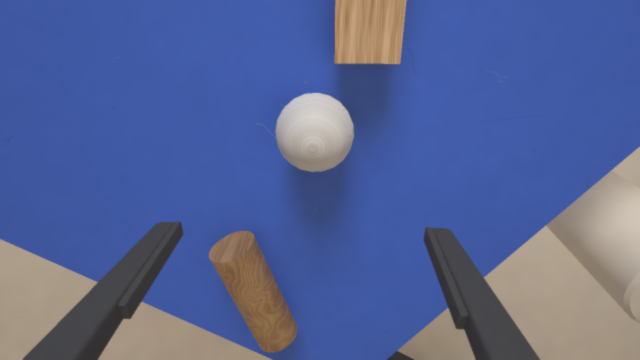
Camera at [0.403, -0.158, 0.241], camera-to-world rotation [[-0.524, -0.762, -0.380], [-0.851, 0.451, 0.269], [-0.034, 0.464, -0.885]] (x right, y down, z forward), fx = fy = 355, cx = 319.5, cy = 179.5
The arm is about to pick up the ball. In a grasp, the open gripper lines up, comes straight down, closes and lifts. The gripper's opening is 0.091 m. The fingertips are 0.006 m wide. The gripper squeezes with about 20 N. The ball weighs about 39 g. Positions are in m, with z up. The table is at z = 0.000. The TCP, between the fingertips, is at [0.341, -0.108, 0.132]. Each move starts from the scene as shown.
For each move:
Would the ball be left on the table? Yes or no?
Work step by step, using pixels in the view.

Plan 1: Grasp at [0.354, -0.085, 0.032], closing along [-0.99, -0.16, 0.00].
Open fingertips: [219, 81] and [320, 185]
Their height above the table: 0.032 m
Way in: clear.
The fingers overlap it by 0.011 m from their tips.
They only catch its edge, so the first finger pushes it aside.
Answer: Yes

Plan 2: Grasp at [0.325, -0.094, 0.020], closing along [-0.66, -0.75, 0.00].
Open fingertips: [244, 147] and [375, 170]
Their height above the table: 0.020 m
Way in: clear.
The fingers overlap it by 0.022 m from their tips.
They meet a corner or a slope.
That's too steep for friction to hold.
Answer: Yes

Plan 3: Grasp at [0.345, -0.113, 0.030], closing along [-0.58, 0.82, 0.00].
Open fingertips: [291, 184] and [349, 55]
Their height above the table: 0.030 m
Way in: clear.
The fingers overlap it by 0.020 m from their tips.
Width at the pads: 0.048 m
Once gripped, the pads press on it about 10° from head-on.
Weight: about 39 g
Center of mass: [314, 133], 0.001 m horizontally from the middle of where it's gripped
The pads can hold that.
Answer: No

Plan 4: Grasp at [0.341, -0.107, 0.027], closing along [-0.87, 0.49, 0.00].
Open fingertips: [310, 59] and [316, 195]
Their height above the table: 0.027 m
Way in: clear.
The fingers overlap it by 0.023 m from their tips.
Width at the pads: 0.049 m
Once gripped, the pads press on it about 10° from head-on.
Weight: about 39 g
Center of mass: [314, 133], 0.000 m horizontally from the middle of where it's gripped
The pads can hold that.
Answer: No

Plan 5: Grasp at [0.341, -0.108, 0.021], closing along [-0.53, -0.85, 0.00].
Open fingertips: [246, 129] and [385, 131]
Their height above the table: 0.021 m
Way in: clear.
The fingers overlap it by 0.029 m from their tips.
Width at the pads: 0.049 m
Once gripped, the pads press on it head-on.
Weight: about 39 g
Center of mass: [314, 133], 0.001 m horizontally from the middle of where it's gripped
The pads can hold that.
Answer: No
